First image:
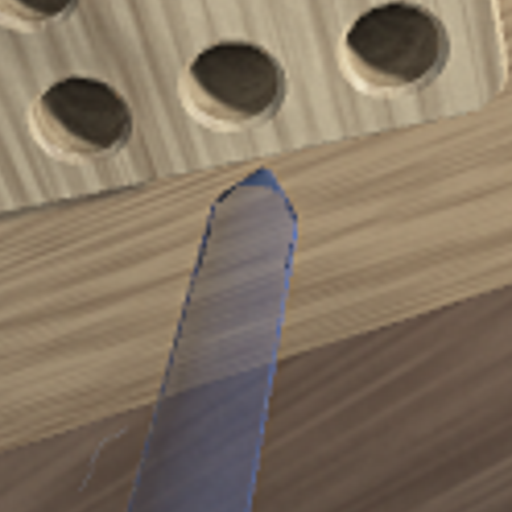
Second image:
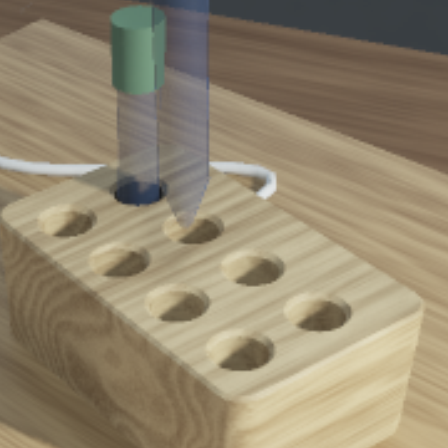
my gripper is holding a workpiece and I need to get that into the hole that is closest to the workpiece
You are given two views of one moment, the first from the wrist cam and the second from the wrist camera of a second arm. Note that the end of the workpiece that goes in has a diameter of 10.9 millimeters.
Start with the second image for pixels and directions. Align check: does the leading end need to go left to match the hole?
Yes
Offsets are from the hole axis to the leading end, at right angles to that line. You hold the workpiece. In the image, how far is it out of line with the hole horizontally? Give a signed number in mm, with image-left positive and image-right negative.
-1.4 mm
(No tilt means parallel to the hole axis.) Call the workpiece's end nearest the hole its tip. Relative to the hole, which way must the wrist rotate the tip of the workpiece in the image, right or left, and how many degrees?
Left, 3 degrees
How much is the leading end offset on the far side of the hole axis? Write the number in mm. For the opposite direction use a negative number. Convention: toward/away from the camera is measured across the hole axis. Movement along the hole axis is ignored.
-4.1
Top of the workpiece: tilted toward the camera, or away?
Away
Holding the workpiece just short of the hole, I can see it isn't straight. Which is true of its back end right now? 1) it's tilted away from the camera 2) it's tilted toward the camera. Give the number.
1
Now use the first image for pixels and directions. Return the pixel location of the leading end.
[263, 176]
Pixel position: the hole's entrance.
[232, 86]
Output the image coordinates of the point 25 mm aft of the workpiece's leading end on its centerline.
[235, 302]
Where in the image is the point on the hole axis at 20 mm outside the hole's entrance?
[230, 163]
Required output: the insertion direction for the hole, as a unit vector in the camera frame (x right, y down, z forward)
[0.06, -0.50, 0.87]
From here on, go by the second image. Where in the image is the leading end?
[185, 224]
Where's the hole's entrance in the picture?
[177, 302]
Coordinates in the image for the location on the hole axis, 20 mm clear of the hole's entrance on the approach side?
[179, 225]
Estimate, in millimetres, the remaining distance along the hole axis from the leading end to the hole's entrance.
22.6 mm
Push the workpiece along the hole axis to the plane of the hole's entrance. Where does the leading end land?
[182, 312]
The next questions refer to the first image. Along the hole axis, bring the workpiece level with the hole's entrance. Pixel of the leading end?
[262, 89]
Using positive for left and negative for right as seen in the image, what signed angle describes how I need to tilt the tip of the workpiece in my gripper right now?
8°
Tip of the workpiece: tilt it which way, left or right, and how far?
8° to the left
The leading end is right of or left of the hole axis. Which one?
Right
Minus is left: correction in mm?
-4.4 mm
